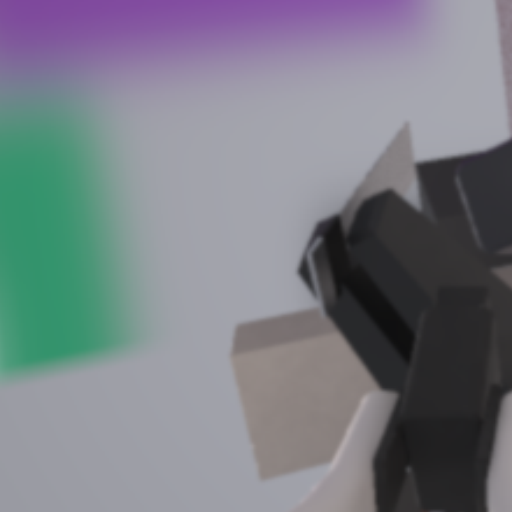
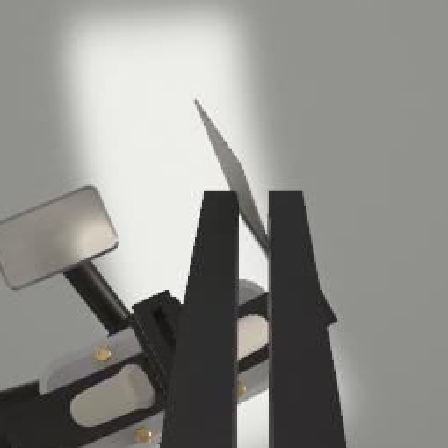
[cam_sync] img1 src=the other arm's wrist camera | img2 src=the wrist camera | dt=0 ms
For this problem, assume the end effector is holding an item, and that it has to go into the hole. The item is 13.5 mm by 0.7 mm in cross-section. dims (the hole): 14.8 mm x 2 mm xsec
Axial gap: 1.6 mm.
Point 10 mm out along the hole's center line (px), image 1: (474, 286)
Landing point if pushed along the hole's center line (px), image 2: (262, 253)
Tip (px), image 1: (316, 286)
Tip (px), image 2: (262, 248)
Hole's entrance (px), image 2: (172, 341)
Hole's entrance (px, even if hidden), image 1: (468, 331)
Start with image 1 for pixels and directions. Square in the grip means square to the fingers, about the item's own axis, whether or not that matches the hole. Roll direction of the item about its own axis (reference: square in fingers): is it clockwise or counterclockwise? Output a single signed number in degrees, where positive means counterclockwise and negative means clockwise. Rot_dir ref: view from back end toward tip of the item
30
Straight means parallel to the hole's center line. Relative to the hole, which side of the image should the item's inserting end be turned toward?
Right
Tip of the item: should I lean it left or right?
Right.
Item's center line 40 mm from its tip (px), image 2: (216, 130)
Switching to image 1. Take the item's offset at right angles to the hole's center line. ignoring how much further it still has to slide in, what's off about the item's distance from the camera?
it's too close
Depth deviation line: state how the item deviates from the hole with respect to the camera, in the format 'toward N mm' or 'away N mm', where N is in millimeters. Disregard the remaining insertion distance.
toward 1.2 mm
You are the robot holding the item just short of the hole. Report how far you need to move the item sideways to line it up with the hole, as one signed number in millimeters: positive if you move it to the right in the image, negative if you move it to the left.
+24.7 mm
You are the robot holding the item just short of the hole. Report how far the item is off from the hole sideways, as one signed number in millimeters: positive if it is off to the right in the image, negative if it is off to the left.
-24.7 mm
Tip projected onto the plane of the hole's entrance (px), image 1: (313, 294)
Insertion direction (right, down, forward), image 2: [0.02, 0.72, 0.69]
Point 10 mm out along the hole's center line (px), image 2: (164, 317)
